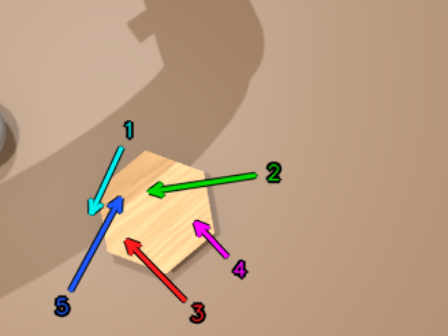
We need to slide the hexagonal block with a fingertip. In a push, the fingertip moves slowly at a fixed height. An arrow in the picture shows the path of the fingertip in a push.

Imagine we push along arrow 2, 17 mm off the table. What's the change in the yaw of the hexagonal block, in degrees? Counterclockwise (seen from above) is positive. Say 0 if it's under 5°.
28
